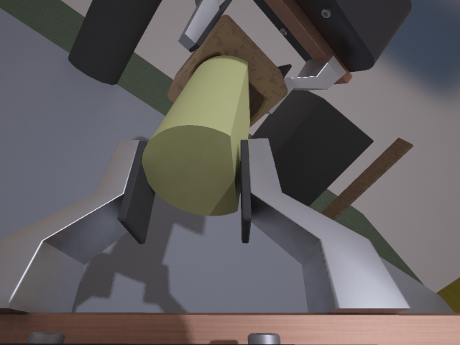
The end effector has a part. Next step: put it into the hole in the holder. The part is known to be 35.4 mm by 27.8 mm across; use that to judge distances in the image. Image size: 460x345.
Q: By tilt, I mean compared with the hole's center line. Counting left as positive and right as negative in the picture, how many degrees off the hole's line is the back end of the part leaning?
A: 7°

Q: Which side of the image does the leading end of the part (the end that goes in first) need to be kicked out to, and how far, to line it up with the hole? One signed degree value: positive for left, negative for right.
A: 7°

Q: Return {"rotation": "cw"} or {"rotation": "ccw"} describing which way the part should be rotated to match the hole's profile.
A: {"rotation": "ccw"}

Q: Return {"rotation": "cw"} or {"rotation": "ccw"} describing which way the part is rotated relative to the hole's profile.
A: {"rotation": "cw"}

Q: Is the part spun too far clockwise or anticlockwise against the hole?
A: clockwise
